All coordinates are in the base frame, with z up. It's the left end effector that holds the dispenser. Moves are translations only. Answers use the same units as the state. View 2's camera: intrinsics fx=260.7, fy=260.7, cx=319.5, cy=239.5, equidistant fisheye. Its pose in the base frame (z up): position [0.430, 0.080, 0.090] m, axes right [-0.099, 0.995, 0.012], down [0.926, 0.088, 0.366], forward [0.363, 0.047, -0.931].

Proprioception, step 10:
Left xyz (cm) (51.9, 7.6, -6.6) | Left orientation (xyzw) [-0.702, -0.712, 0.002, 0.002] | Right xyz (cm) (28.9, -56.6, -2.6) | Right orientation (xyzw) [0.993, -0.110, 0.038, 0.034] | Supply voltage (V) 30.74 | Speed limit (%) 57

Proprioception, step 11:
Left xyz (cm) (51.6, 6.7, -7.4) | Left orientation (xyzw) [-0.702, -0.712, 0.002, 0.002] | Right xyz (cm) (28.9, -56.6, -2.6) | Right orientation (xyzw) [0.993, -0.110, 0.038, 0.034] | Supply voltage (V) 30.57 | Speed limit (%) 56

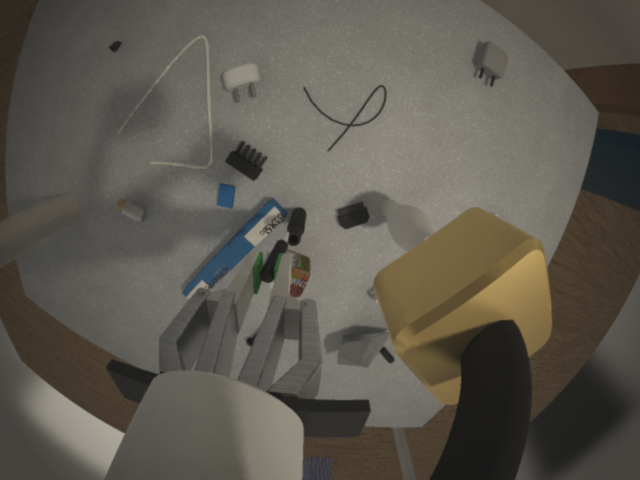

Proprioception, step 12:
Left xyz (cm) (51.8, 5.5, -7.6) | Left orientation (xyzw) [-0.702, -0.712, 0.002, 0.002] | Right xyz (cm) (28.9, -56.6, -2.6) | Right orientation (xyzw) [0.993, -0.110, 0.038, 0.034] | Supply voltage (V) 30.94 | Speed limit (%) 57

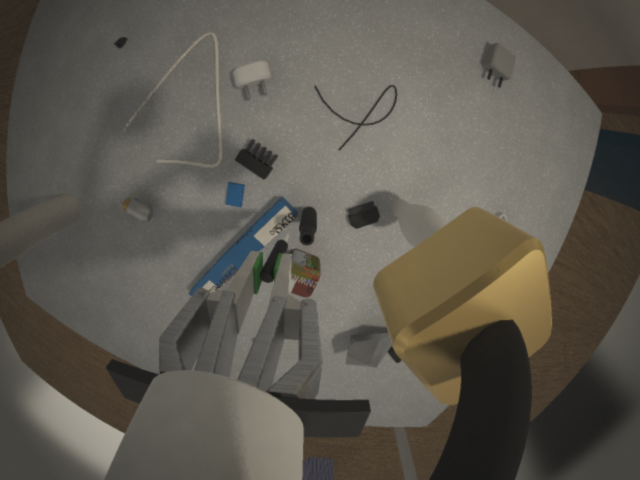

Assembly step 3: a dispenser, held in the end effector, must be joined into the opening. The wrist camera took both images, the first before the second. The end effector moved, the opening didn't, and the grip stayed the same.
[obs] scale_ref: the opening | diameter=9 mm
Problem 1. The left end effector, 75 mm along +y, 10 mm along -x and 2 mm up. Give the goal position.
(50.8, 13.0, -7.4)
